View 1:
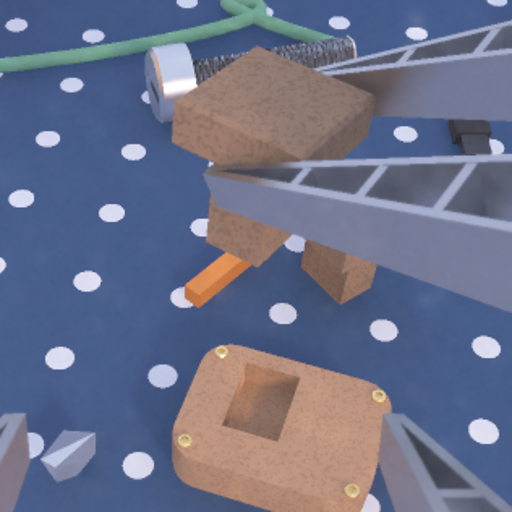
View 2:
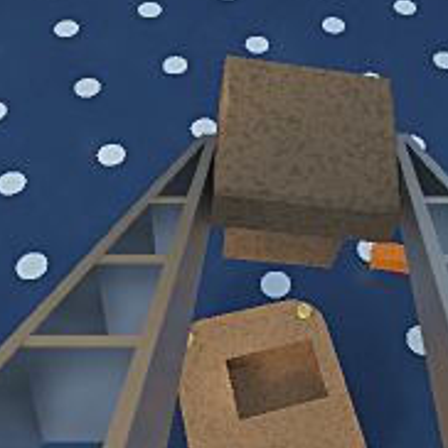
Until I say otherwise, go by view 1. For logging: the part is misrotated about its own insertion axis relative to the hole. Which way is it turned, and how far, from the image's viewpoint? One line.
clockwise 16 degrees
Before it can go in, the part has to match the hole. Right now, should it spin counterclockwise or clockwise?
counterclockwise
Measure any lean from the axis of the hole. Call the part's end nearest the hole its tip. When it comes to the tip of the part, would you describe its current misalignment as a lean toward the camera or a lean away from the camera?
Toward
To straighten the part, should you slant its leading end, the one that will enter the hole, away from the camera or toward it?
away
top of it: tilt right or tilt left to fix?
left
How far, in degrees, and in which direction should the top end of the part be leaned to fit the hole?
3° to the left
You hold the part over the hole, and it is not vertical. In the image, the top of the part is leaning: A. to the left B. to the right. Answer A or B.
B
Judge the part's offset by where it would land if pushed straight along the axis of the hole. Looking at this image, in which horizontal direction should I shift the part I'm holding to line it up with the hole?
To the right.
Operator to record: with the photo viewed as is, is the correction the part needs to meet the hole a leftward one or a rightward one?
Rightward
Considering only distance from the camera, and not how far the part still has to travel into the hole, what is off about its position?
It is too far from the camera
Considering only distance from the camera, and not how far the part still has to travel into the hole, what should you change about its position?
Move it closer to the camera
